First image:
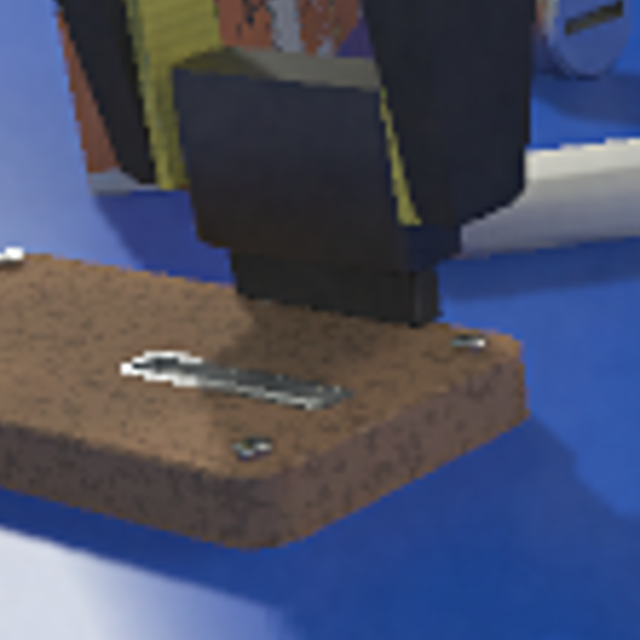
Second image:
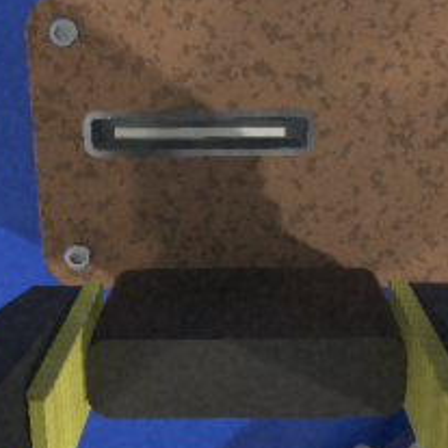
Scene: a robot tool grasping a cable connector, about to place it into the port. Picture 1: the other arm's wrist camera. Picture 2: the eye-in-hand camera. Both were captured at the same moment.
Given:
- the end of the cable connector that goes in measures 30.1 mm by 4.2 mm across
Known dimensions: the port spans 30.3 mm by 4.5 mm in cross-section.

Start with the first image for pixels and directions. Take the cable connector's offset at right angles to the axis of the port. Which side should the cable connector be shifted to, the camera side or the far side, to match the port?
The camera side, 19.3 mm.

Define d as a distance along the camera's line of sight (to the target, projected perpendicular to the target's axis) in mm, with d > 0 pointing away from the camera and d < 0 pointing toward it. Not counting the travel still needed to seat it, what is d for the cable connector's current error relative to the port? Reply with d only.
19.3

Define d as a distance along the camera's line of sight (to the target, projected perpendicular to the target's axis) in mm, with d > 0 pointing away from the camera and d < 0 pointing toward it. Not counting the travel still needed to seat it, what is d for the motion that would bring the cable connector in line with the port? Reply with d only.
-19.3

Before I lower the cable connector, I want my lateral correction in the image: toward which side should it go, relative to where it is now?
The left.

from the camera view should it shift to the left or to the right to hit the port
to the left

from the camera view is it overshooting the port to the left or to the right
to the right
